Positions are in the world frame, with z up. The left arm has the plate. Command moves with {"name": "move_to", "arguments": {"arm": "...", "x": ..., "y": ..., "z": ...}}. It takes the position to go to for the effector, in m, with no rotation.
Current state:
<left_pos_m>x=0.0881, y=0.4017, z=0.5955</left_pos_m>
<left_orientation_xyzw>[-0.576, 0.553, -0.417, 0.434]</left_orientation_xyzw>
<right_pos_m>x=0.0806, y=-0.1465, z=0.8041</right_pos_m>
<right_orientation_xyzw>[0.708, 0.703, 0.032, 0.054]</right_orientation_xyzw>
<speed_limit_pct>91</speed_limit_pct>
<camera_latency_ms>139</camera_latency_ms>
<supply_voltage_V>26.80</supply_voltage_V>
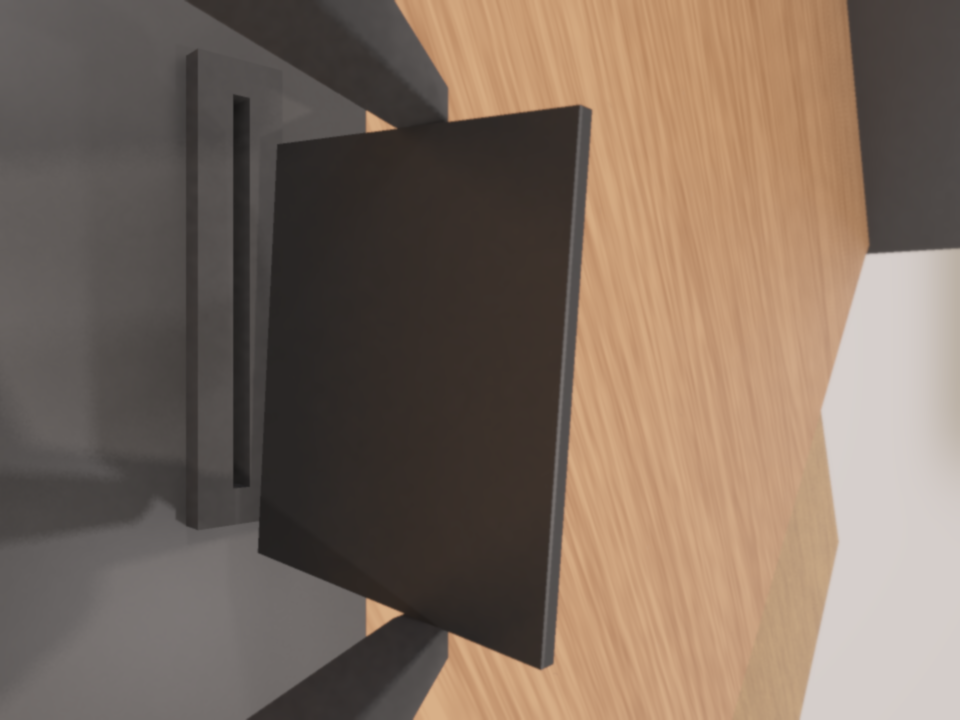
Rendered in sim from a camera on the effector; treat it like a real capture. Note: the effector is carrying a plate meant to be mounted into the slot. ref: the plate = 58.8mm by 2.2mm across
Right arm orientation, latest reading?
[0.708, 0.703, 0.032, 0.054]
